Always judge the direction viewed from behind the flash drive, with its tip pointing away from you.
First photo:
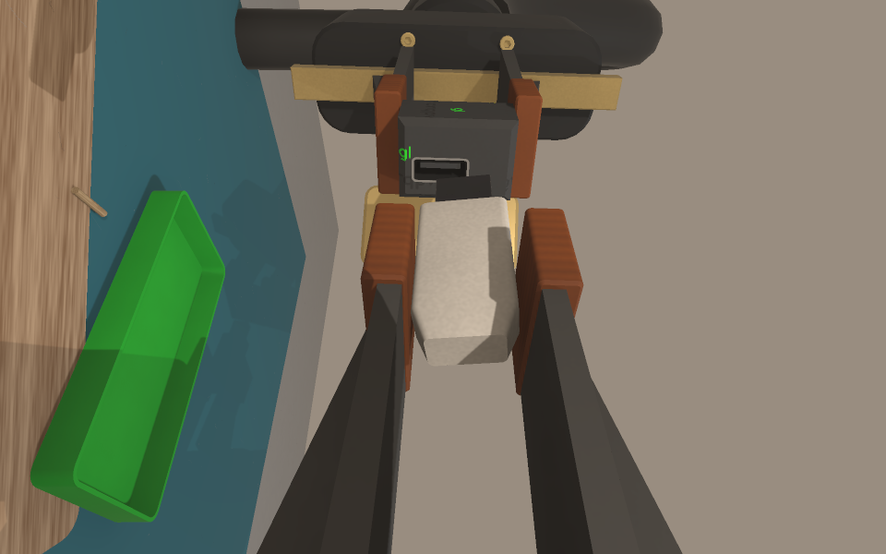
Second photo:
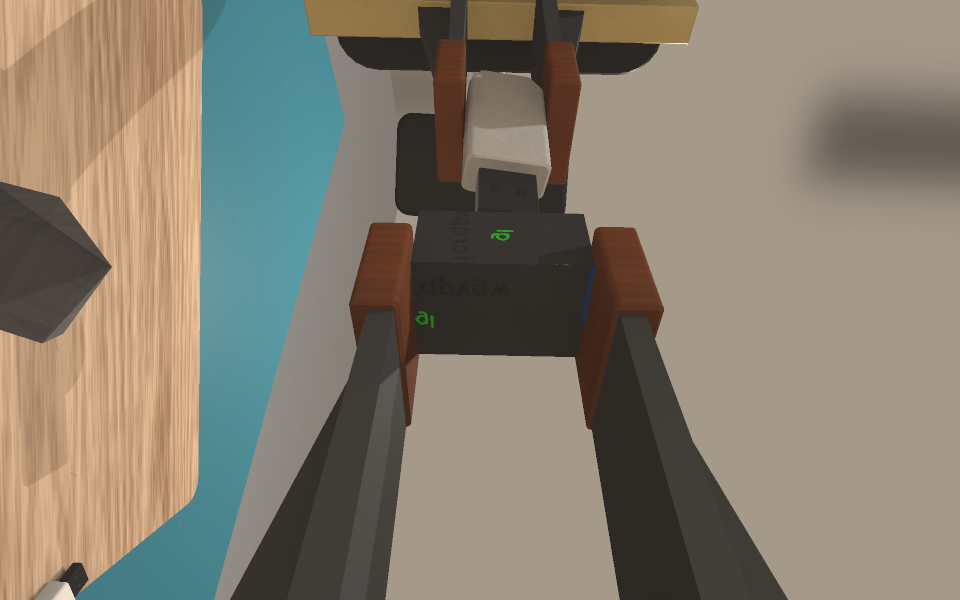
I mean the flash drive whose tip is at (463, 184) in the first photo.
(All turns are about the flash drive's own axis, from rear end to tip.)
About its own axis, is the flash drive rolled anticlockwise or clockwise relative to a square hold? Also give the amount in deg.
8° anticlockwise
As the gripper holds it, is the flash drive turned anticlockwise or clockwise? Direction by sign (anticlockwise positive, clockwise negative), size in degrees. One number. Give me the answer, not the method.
8
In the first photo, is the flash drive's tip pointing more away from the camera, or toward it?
Away
